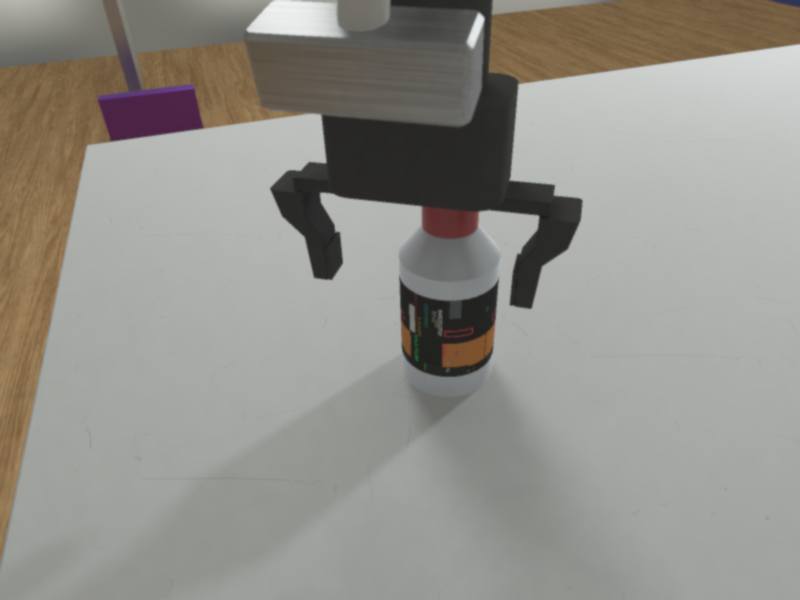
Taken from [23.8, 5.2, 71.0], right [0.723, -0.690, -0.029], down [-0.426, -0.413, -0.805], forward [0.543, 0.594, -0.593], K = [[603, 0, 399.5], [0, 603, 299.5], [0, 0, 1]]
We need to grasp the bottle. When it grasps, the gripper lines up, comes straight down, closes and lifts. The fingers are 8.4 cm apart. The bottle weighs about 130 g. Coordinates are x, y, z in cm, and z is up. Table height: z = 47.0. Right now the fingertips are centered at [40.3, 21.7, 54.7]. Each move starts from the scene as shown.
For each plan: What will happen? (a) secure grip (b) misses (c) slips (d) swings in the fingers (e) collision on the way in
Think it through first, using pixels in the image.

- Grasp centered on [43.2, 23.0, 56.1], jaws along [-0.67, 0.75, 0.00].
Open fingertips: [360, 225] and [530, 227]
Their height above the table: 9.1 cm
Way in: clear.
The fingers overlap it by 1.8 cm from their tips.
Width at the pads: 2.8 cm
Once gripped, the pads press on it head-on.
Weight: about 130 g
Center of mass: [448, 300], 0.1 cm horizontally from the middle of where it's gripped
The pads can hold that.
Answer: a

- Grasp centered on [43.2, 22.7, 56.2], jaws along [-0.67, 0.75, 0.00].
Open fingertips: [365, 226] and [536, 228]
Their height above the table: 9.2 cm
Way in: clear.
The fingers overlap it by 1.8 cm from their tips.
Width at the pads: 2.7 cm
Once gripped, the pads press on it head-on.
Weight: about 130 g
Center of mass: [448, 300], 0.0 cm horizontally from the middle of where it's gripped
The pads can hold that.
Answer: a

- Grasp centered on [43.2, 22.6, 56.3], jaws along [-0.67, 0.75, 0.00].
Open fingertips: [365, 225] and [537, 227]
Their height above the table: 9.3 cm
Way in: clear.
The fingers overlap it by 1.7 cm from their tips.
Width at the pads: 2.7 cm
Once gripped, the pads press on it head-on.
Weight: about 130 g
Center of mass: [448, 300], 0.1 cm horizontally from the middle of where it's gripped
The pads can hold that.
Answer: a
